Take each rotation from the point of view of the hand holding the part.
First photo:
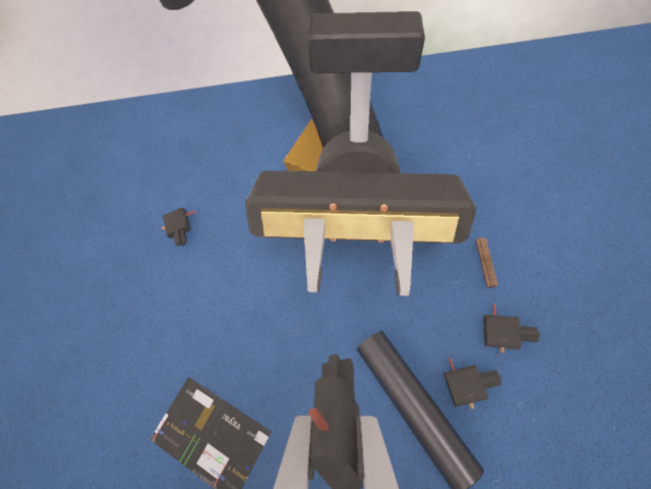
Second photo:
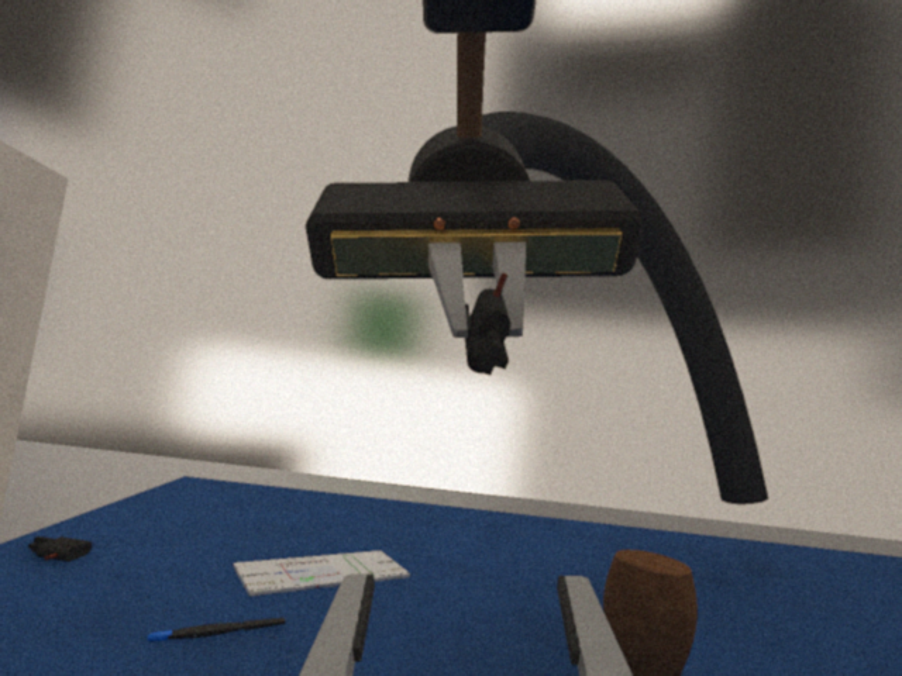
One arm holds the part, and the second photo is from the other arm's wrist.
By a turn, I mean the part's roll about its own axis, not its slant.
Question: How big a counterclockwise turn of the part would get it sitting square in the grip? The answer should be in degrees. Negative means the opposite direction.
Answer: -19
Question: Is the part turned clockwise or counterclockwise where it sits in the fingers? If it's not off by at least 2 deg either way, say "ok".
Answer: Counterclockwise
